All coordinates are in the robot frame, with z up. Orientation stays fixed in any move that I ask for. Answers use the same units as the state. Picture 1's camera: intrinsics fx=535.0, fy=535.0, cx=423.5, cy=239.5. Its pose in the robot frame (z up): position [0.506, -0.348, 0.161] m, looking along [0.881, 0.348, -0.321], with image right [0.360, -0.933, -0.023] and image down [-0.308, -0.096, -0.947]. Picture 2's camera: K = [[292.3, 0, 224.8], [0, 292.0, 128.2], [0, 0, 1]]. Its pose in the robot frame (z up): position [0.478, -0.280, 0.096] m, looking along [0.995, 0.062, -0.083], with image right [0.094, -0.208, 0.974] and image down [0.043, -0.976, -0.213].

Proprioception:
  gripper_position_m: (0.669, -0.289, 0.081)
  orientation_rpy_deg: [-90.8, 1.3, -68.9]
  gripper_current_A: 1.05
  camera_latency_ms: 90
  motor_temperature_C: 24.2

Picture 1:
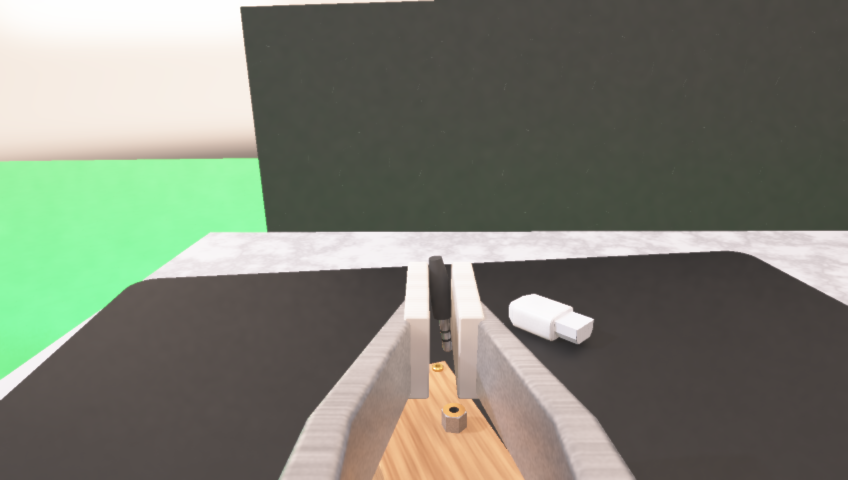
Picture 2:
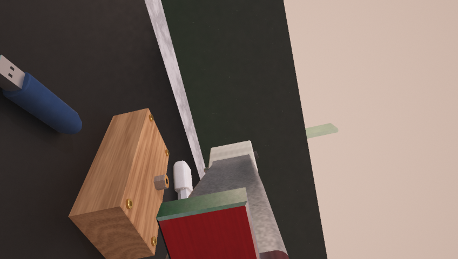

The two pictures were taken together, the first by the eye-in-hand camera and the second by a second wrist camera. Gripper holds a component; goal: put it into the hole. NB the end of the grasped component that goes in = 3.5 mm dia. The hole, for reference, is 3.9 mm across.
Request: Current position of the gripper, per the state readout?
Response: (0.669, -0.289, 0.081)
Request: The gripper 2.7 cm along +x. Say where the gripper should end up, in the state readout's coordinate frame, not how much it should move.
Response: (0.696, -0.289, 0.081)
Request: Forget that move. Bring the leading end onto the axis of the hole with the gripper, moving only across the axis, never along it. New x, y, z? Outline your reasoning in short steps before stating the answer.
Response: Now at (0.669, -0.289, 0.081)
Move by (0.002, -0.002, 0.000)
x: 0.669 + 0.002 = 0.671
y: -0.289 - 0.002 = -0.291
z: 0.081 + 0.000 = 0.081
Final answer: (0.671, -0.291, 0.081)
